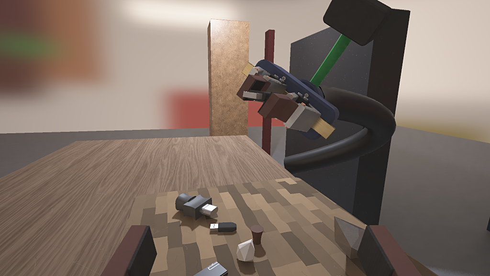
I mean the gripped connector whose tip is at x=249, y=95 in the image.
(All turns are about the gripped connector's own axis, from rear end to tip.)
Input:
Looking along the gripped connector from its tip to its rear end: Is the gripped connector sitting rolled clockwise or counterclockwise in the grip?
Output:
Counterclockwise
